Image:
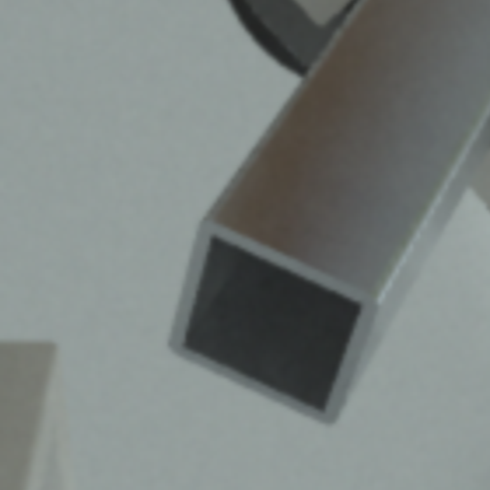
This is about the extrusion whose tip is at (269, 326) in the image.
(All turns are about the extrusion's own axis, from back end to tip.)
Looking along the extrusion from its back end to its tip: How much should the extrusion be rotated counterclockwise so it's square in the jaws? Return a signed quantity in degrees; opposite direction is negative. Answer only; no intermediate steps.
28.1
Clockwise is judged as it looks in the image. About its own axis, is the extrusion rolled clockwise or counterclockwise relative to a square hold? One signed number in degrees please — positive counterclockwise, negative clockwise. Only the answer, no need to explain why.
28.1
